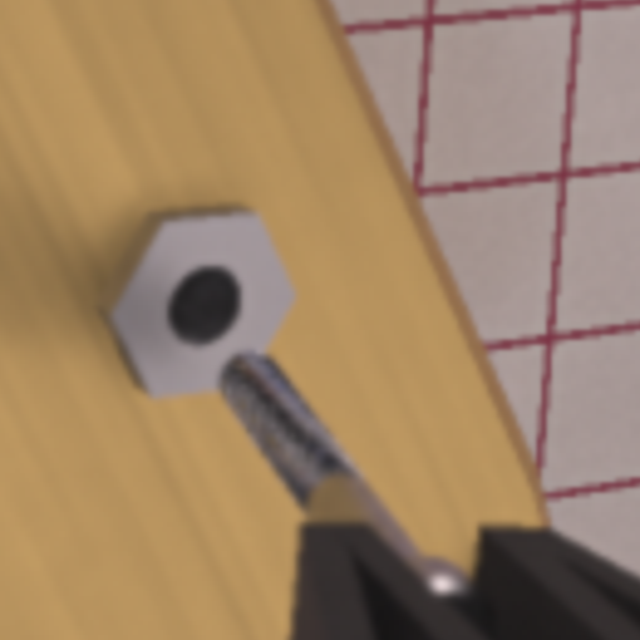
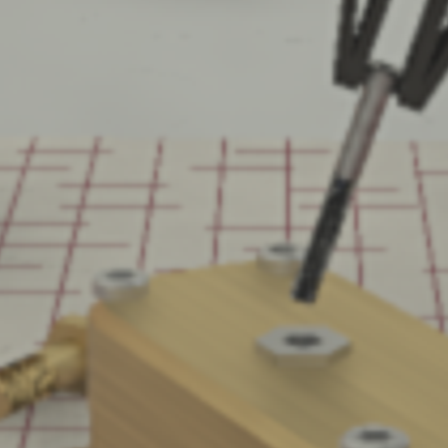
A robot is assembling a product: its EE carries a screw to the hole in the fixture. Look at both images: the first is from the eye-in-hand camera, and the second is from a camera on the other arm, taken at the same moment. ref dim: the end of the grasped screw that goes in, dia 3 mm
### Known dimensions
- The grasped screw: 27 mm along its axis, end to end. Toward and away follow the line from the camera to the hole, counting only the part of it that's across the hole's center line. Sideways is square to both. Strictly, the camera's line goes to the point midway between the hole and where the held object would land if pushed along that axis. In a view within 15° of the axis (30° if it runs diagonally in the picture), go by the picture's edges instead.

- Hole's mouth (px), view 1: (205, 305)
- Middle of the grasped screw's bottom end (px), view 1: (249, 379)
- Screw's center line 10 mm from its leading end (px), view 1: (311, 465)
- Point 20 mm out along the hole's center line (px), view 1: (475, 464)
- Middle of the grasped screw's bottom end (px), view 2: (301, 299)
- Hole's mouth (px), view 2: (302, 340)
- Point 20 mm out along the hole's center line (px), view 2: (305, 155)
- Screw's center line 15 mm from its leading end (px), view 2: (348, 168)
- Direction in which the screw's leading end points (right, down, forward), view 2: [-0.33, 0.91, 0.24]
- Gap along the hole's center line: 3.7 mm
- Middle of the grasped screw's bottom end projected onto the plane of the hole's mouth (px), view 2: (301, 333)
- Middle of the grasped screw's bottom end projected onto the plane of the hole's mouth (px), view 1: (205, 352)
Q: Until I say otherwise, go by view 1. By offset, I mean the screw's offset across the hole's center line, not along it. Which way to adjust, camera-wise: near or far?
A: Near.
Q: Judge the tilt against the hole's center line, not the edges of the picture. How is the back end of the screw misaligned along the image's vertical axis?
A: Tilted down
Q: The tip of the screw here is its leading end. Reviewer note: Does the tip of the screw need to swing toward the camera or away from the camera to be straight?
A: The tip needs to swing 15.4° toward the camera.
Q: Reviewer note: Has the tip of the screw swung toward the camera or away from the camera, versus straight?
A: The tip has swung 15.4° away from the camera.
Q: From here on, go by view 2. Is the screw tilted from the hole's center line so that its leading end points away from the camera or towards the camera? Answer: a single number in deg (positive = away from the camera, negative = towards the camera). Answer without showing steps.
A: -0.1
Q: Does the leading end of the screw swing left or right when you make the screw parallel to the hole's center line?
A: Right
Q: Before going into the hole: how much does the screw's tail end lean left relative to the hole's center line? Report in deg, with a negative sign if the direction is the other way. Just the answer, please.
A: -18.2
